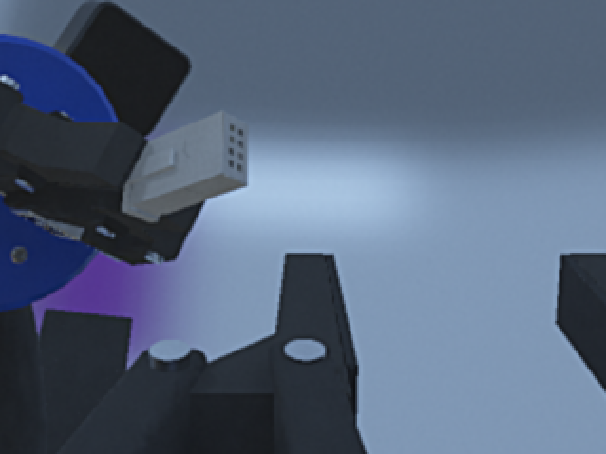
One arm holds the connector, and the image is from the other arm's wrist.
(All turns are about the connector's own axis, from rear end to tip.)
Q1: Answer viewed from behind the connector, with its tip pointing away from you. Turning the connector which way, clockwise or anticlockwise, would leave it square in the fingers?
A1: Anticlockwise
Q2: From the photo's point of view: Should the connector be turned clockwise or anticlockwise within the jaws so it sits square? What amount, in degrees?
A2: Clockwise, 14°
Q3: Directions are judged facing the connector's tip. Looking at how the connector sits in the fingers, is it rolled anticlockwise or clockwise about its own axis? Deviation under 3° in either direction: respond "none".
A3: Anticlockwise
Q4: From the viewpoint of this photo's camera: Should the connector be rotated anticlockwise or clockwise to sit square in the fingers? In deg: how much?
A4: Clockwise, 14°
